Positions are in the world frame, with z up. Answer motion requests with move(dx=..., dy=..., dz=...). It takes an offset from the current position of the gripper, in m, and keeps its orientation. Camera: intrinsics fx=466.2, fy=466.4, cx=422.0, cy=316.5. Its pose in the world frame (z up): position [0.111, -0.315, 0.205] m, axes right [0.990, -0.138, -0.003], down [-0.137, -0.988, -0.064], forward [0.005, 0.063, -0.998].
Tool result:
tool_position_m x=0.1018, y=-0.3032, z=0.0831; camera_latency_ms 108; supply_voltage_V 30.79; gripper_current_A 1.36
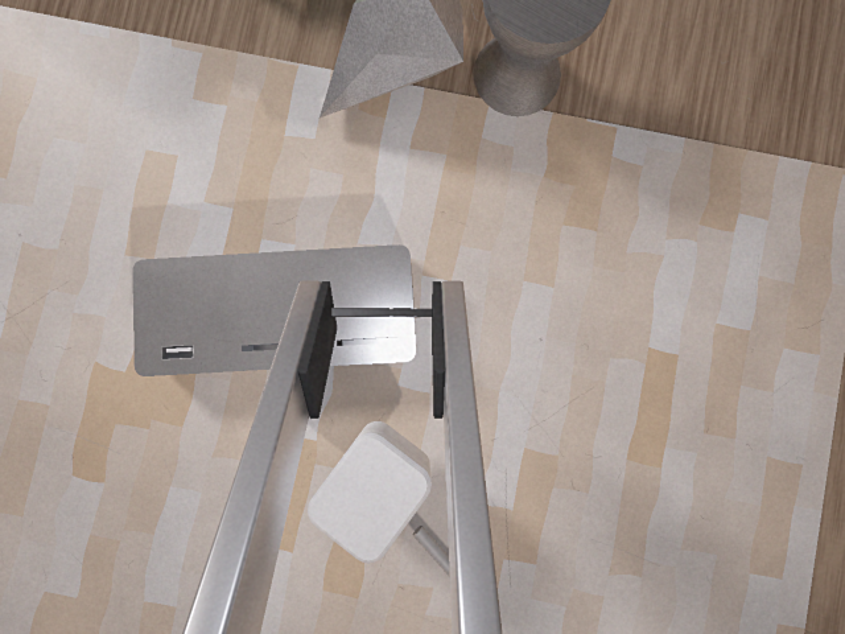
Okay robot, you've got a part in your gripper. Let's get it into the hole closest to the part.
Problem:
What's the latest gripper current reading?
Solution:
1.36 A
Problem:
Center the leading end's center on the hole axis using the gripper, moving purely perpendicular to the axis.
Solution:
move(dx=-0.0097, dy=-0.0066, dz=0.0000)
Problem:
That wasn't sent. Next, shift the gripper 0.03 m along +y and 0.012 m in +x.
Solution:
move(dx=0.0120, dy=0.0300, dz=0.0000)
